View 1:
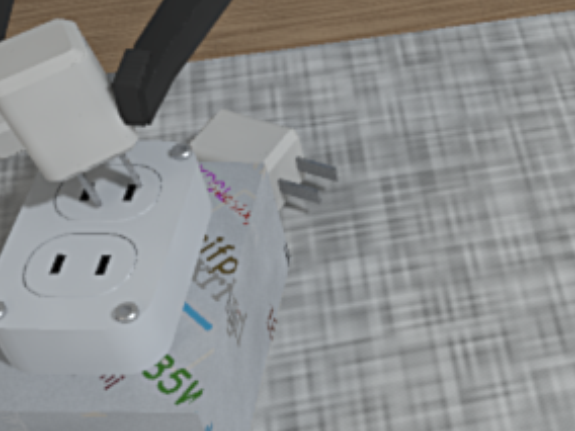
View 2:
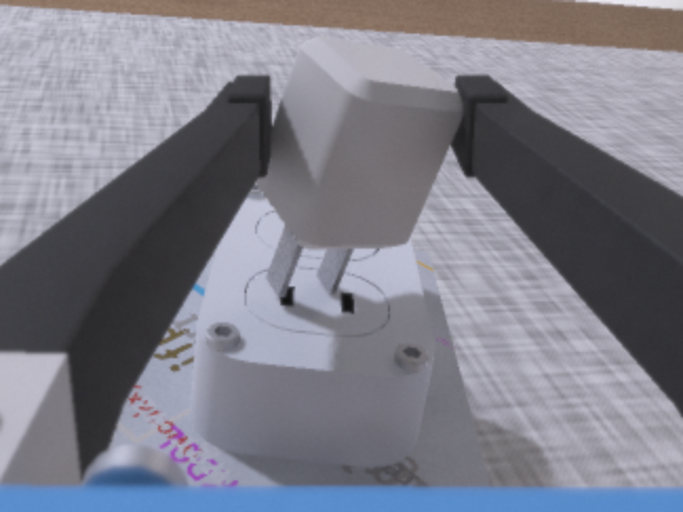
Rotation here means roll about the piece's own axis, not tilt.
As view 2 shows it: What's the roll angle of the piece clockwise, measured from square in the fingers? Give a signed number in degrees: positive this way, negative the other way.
-29
